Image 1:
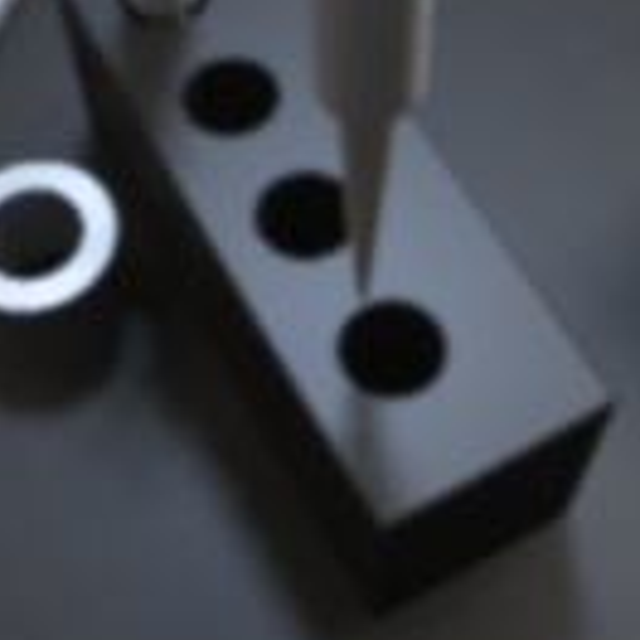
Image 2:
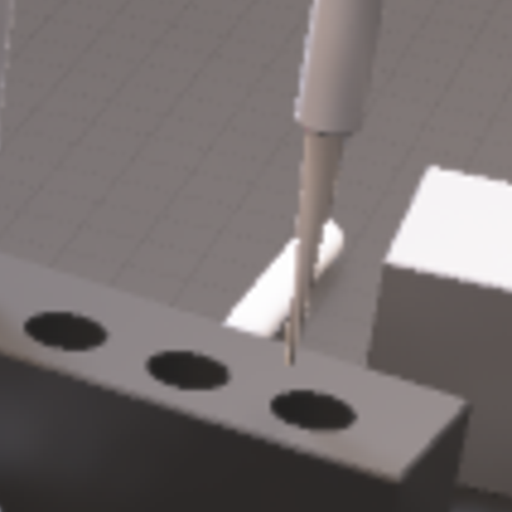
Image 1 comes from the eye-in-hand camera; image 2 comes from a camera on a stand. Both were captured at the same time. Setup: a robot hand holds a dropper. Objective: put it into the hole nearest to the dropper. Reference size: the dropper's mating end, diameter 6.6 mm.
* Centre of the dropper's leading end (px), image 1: x=362, y=294
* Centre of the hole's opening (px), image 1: x=392, y=348
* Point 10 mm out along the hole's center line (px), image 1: x=394, y=309
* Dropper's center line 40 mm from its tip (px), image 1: x=367, y=86
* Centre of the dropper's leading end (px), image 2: x=289, y=363
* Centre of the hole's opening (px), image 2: x=313, y=411
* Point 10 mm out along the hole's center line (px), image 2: x=322, y=353
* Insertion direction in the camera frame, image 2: [-0.11, 0.87, 0.48]
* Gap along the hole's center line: 7.4 mm
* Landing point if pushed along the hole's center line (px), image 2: x=282, y=405
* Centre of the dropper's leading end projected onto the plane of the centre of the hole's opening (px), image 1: x=361, y=323
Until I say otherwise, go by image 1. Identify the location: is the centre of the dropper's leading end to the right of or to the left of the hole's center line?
Left
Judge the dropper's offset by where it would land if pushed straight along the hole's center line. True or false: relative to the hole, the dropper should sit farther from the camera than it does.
False
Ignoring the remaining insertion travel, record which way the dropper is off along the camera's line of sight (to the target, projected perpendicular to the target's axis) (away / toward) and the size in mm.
Away, 3.2 mm
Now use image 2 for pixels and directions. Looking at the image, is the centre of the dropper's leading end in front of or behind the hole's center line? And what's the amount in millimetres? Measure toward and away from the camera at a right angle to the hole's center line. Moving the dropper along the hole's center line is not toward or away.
0.0 mm
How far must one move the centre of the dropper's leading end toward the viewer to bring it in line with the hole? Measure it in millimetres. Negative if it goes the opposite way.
0.0
